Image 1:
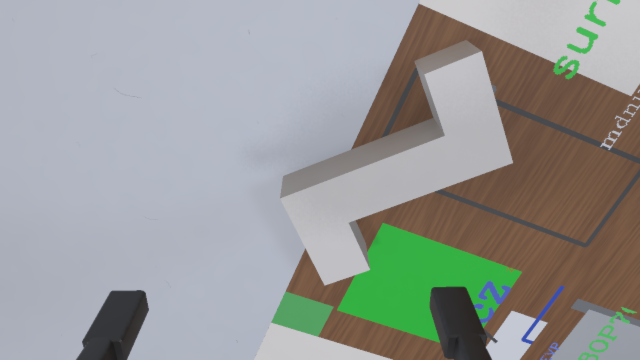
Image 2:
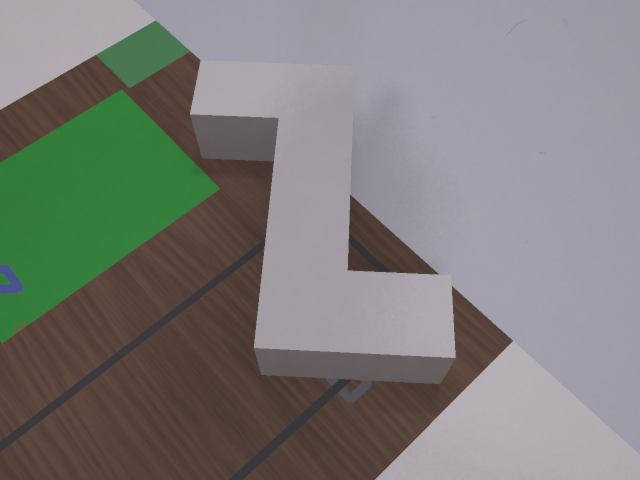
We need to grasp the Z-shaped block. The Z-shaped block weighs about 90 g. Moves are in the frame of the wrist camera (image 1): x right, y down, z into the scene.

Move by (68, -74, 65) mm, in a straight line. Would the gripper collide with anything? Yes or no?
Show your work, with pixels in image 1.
Path of the gripper's tip: (288, 298) to (450, 100)
Height above the table: 106 mm to 15 mm
Nothing is in the way.
Answer: No

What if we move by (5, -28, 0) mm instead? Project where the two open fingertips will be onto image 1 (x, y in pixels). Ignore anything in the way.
(164, 213) and (446, 210)

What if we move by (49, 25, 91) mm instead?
(307, 307) and (488, 305)

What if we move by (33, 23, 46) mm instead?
(266, 329) and (485, 326)

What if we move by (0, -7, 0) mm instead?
(147, 280) and (429, 276)

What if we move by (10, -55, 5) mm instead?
(182, 129) and (455, 126)

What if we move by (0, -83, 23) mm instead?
(168, 56) and (416, 53)

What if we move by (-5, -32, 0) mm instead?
(131, 200) and (413, 197)
